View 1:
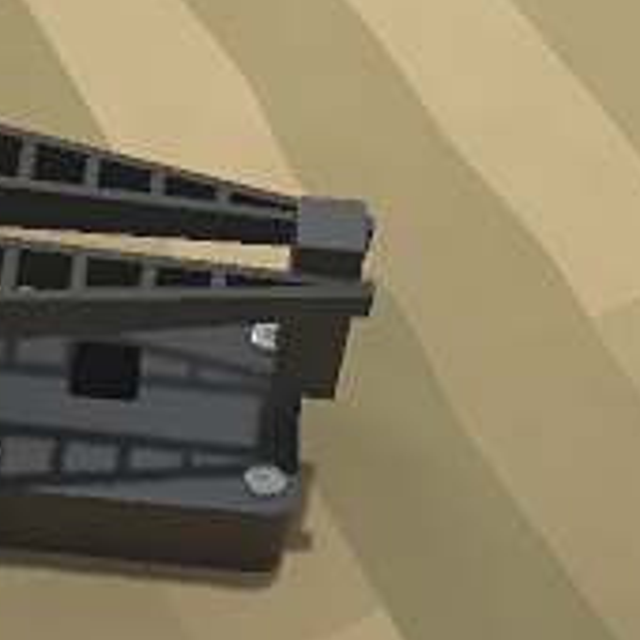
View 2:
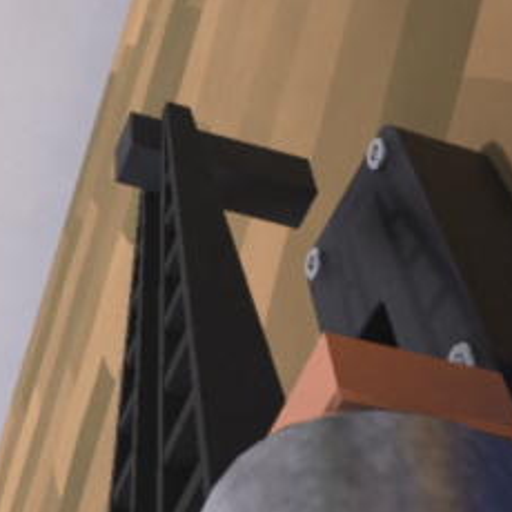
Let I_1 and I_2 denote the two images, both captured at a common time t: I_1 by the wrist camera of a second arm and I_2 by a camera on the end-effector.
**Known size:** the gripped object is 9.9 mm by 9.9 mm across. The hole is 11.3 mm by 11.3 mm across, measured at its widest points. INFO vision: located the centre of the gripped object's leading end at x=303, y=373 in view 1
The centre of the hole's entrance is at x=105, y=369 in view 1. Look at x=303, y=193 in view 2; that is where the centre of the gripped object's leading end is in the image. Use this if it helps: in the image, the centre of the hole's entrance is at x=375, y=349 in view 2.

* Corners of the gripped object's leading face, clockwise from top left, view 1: x=273, y=346, x=335, y=351, x=334, y=401, x=271, y=395
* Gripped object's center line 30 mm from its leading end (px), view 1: x=326, y=254
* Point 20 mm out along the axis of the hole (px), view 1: x=109, y=297
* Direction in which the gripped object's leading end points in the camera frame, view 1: [0.02, 0.62, 0.79]
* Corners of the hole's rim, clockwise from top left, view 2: x=381, y=298, x=400, y=354, x=368, y=402, x=352, y=344
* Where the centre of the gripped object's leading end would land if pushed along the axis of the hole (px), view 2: x=338, y=204
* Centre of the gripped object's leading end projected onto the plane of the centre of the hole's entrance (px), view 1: x=298, y=399
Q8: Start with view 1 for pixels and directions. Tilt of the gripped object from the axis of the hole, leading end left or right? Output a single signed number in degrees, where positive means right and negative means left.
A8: 1
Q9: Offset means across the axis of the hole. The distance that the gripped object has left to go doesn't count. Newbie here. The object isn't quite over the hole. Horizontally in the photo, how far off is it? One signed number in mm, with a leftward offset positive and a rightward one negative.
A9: -32.2 mm
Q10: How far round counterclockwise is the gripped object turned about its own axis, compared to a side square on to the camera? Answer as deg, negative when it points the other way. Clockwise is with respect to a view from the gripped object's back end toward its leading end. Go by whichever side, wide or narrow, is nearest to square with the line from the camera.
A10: 7
